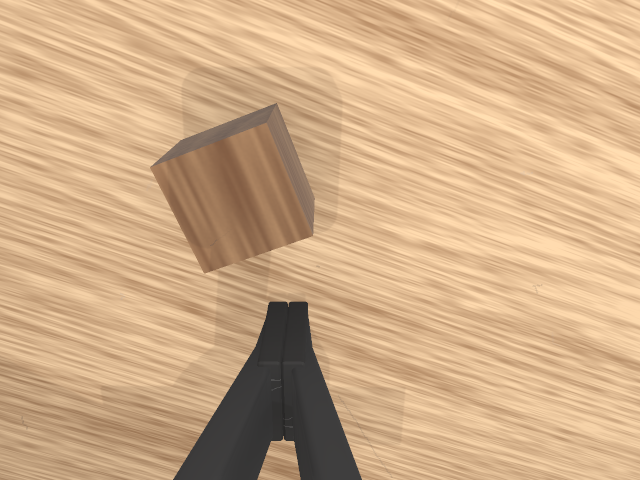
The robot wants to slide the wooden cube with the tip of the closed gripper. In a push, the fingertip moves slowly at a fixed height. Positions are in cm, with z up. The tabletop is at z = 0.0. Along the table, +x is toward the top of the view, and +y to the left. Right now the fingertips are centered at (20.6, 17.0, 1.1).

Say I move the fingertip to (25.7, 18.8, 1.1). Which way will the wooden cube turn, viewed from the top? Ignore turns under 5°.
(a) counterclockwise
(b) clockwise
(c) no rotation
b

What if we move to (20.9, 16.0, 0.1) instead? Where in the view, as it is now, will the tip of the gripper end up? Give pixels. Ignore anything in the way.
(320, 310)

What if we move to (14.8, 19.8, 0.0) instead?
(218, 454)
